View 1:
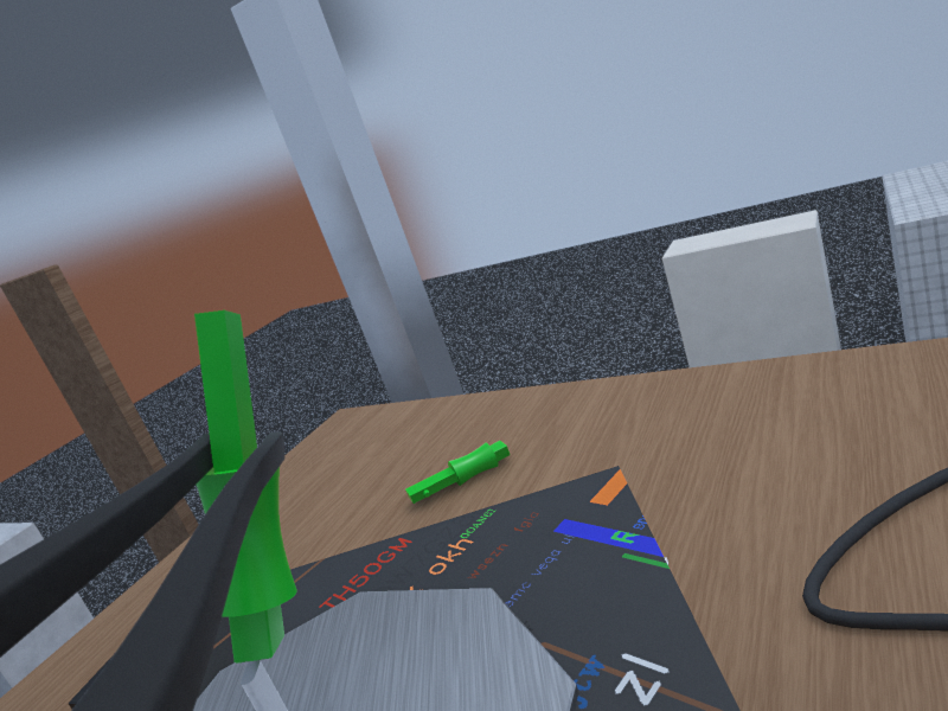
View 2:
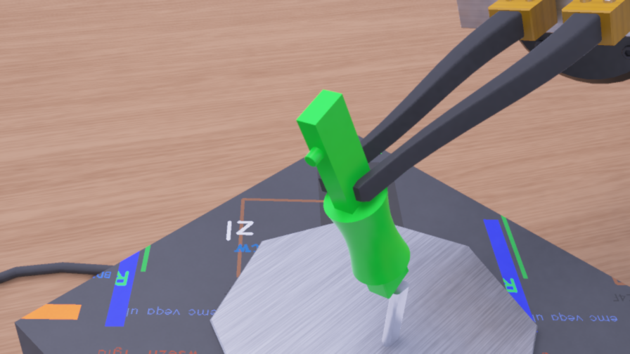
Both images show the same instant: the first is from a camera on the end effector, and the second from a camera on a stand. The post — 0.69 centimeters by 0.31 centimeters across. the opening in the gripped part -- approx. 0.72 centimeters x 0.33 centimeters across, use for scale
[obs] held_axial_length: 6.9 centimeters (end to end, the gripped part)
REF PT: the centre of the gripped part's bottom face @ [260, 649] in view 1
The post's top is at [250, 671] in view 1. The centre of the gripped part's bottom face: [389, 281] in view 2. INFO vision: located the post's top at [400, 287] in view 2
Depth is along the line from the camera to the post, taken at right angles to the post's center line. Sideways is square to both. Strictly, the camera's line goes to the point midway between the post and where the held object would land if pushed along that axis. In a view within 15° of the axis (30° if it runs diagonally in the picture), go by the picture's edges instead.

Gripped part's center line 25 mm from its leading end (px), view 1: [245, 528]
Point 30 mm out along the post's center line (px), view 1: [183, 552]
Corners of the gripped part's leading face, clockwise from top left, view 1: [249, 641], [285, 636], [272, 658], [233, 664]
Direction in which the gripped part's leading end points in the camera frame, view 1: [0.13, 0.99, -0.01]
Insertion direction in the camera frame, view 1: [0.32, 0.90, 0.31]
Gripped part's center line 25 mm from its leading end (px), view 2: [367, 227]
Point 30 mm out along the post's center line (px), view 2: [414, 211]
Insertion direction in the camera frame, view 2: [-0.06, 0.79, 0.61]
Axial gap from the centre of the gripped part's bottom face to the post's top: 2.5 mm
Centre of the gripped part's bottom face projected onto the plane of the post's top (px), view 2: [388, 286]
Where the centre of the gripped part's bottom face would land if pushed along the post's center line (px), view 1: [265, 658]

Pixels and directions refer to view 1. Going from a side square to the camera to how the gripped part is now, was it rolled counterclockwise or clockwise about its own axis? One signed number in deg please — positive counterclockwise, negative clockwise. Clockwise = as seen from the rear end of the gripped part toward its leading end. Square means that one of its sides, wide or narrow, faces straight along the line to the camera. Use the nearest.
-16.6

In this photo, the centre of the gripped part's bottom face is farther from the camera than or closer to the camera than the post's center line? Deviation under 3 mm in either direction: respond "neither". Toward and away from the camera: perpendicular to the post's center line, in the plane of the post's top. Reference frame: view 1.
neither

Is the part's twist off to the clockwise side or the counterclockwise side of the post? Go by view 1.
counterclockwise

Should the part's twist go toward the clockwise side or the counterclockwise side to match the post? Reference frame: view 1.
clockwise

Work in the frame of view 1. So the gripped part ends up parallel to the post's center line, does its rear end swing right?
No

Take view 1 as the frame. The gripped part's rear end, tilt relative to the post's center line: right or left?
Right

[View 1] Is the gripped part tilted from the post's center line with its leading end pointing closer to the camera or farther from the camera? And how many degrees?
11.0° closer

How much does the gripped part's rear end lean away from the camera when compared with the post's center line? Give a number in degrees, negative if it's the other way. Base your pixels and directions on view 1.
+11.0

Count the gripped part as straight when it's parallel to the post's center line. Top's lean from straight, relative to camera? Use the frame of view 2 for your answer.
11.3° toward the camera.

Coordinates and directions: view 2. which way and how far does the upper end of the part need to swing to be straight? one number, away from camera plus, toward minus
+11.3°

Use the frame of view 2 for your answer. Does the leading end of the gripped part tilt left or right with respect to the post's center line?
Right

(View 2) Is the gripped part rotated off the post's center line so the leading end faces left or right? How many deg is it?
19.3° right
